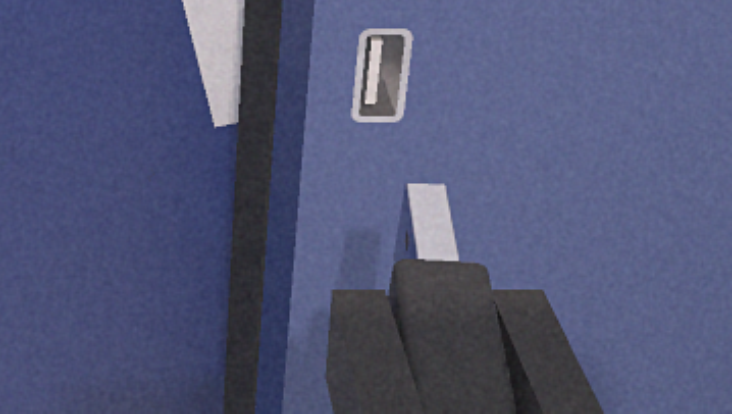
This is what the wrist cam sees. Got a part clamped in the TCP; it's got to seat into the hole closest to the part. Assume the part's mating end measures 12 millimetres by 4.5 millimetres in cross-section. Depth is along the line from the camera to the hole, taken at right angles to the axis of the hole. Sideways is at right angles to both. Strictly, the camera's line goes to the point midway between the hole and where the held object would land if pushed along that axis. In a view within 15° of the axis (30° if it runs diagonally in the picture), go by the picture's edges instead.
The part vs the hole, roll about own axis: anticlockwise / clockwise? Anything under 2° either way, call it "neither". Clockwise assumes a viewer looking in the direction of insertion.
neither
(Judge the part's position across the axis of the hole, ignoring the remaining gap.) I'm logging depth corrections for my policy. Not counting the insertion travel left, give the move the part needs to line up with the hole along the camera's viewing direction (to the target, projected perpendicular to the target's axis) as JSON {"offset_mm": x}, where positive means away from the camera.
{"offset_mm": -3}
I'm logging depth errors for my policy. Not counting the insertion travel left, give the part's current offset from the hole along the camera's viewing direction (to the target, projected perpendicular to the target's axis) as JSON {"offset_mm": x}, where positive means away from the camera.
{"offset_mm": 3}
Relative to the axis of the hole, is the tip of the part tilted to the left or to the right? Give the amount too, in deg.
right, 6.9°
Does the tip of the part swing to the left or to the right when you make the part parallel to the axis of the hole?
left
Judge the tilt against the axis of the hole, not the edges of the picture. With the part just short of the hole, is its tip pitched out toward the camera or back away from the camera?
Out toward the camera
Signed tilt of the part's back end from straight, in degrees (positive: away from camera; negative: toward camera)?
+5.0°
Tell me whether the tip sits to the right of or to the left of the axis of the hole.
left
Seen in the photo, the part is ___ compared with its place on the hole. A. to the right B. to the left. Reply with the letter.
B
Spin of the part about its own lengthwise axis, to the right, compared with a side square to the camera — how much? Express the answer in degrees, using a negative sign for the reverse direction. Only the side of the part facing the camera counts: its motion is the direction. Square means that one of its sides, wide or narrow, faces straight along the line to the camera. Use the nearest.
13.2
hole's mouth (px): (381, 76)
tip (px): (418, 220)
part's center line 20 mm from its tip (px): (441, 367)
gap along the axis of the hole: 24 mm
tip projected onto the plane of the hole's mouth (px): (379, 99)
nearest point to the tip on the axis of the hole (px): (422, 195)
